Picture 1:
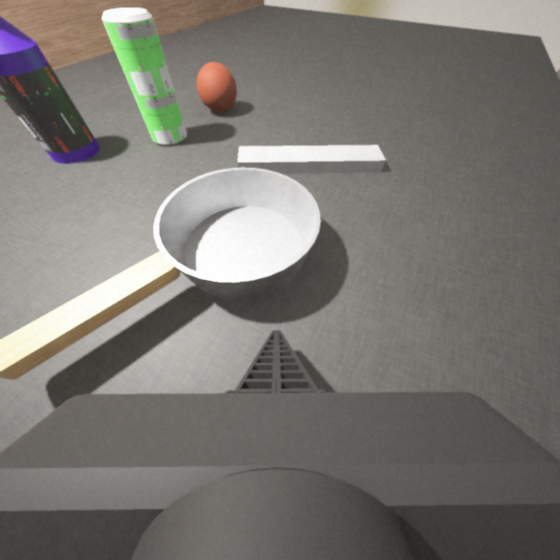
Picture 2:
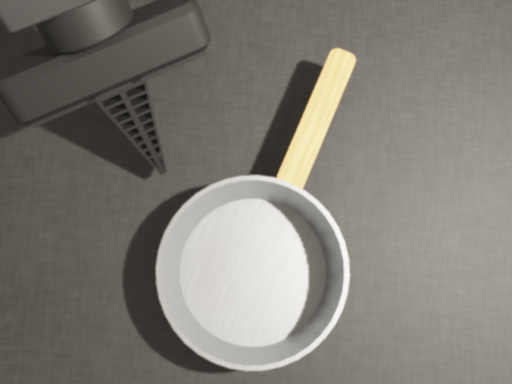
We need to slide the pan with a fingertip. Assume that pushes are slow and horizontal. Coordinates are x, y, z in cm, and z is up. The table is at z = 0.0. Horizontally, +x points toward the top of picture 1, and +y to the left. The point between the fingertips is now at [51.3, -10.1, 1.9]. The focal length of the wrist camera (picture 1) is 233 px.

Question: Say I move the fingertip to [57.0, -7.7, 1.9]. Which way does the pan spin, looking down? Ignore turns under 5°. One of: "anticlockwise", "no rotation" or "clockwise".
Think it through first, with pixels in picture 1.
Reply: The push goes from [276, 337] to [249, 275].
In picture 1, it goes mostly up.
The center of mass is at [235, 240].
The push's line passes through the center of mass.
Pushing up, through the center of mass, slides it with almost no turn.
Answer: no rotation
